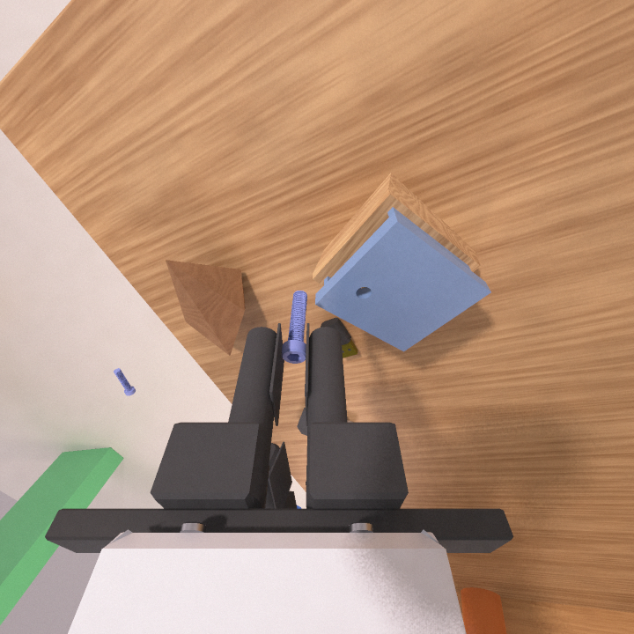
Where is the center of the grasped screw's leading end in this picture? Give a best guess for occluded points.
(300, 295)

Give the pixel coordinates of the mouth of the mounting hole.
(363, 292)

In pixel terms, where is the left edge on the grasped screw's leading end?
(293, 295)

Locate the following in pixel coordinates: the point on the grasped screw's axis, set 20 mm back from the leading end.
(296, 333)

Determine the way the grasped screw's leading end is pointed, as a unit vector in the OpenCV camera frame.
[0.04, -0.76, 0.64]

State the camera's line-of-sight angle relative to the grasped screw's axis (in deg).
46 deg

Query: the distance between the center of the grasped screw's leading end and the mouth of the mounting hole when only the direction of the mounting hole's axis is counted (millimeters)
6 mm

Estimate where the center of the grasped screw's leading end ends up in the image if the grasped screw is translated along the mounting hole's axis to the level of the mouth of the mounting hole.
(301, 285)

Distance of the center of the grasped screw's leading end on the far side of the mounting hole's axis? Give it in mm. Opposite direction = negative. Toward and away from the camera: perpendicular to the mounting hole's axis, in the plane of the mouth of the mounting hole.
-5

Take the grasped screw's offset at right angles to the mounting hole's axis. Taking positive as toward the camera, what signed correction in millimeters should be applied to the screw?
-5 mm

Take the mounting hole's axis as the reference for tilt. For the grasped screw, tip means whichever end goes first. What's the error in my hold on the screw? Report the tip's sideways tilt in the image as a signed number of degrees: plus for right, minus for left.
2°

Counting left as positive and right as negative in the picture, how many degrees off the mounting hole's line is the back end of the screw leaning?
2°

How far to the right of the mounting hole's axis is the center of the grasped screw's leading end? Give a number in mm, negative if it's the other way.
-27

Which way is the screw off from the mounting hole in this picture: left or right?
left

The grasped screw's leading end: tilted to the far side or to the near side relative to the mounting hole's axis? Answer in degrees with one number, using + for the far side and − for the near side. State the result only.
-4

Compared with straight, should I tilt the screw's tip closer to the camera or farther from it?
Farther from the camera.
